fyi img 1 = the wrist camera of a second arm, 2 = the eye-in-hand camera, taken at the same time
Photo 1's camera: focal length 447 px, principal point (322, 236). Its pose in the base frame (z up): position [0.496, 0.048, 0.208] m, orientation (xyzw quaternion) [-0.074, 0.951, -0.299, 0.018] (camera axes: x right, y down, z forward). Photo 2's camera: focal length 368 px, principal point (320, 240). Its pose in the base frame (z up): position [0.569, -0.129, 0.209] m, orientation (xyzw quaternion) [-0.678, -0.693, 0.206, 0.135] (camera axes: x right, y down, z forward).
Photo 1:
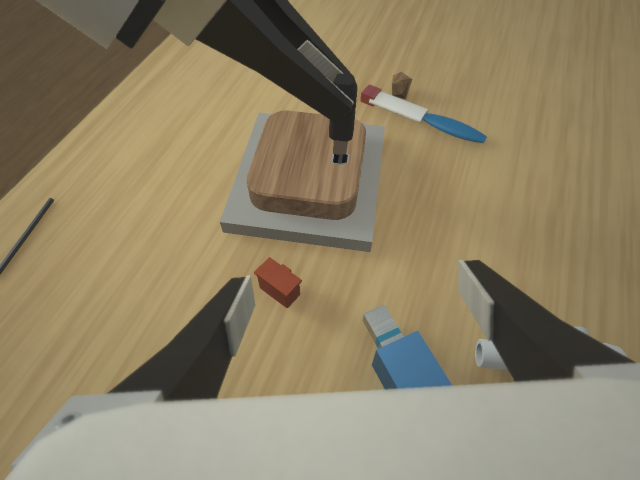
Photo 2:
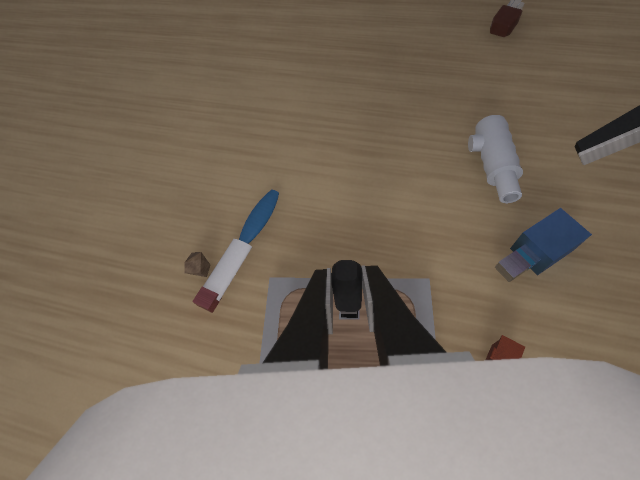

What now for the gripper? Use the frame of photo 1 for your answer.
It's lined up and straight, so guide it straight in.
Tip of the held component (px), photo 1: (340, 149)
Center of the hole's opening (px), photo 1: (340, 158)
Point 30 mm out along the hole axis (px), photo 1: (342, 116)
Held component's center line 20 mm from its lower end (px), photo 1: (342, 121)
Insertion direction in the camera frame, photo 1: [-0.01, 0.57, 0.82]
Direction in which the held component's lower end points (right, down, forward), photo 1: [-0.01, 0.57, 0.82]
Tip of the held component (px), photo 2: (349, 307)
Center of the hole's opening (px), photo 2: (349, 310)
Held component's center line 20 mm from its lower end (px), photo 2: (348, 293)
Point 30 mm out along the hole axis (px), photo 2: (347, 289)
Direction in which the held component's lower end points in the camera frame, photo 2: [0.09, 0.47, 0.88]
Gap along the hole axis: 6.3 mm
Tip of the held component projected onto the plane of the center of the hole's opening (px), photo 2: (349, 310)
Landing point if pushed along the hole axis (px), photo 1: (339, 158)
